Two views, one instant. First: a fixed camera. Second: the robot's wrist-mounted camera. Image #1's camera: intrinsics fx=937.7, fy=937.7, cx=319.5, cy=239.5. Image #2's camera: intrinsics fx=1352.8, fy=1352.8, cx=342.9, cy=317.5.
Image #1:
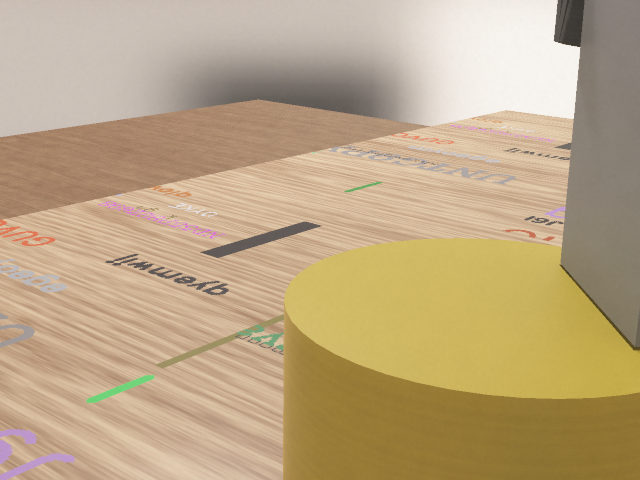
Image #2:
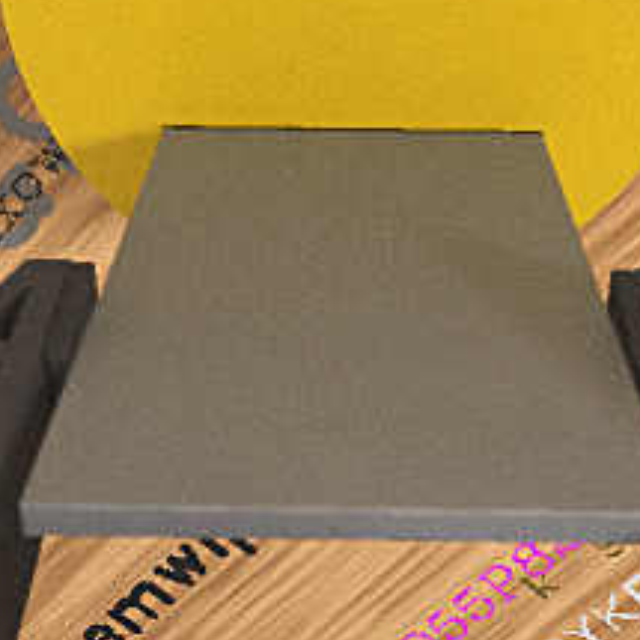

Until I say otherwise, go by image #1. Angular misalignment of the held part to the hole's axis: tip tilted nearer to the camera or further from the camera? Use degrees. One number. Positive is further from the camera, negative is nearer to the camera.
0
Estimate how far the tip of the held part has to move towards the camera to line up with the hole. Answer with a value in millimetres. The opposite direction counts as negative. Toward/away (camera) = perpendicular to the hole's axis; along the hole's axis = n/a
0.1
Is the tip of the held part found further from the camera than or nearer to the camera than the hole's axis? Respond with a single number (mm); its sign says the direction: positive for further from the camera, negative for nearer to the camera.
0.1
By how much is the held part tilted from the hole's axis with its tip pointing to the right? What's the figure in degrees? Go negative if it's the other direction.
0
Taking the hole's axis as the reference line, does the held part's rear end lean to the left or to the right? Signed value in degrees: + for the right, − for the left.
0
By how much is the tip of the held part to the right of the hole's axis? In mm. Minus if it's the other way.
0.0
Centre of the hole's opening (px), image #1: (599, 302)
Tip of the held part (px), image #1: (599, 300)
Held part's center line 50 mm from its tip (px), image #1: (624, 66)
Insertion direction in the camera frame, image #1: [-0.02, 0.96, 0.29]
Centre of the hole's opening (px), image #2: (352, 140)
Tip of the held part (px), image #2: (352, 141)
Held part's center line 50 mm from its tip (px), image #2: (351, 307)
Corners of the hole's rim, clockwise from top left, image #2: (162, 125), (542, 130), (540, 154), (163, 149)
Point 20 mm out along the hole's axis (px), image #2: (351, 196)
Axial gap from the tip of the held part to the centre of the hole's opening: 0.3 mm
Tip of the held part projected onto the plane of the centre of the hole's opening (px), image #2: (352, 140)
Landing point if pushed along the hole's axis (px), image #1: (599, 302)
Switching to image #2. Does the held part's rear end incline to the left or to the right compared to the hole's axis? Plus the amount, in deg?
0 degrees
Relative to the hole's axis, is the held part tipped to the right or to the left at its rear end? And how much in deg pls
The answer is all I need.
0 degrees
